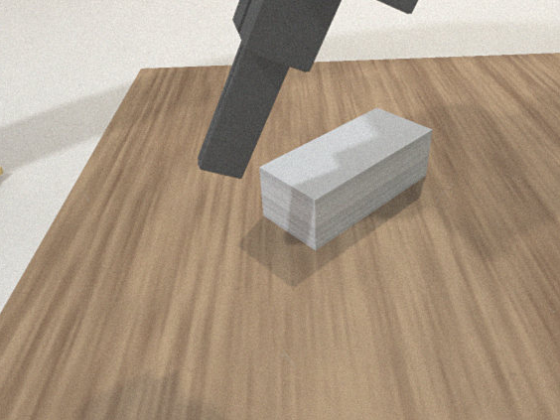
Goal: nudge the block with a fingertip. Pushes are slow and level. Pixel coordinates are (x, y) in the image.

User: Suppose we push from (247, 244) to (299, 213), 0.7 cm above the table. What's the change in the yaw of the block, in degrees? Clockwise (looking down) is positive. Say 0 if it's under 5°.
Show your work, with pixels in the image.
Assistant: In the image, it goes mostly right.
The center of mass is at (349, 171). Projected to the push's height, it's at (349, 183).
The push's line passes through the center of mass.
Pushing right, through the center of mass, slides it with almost no turn.
Answer: 0
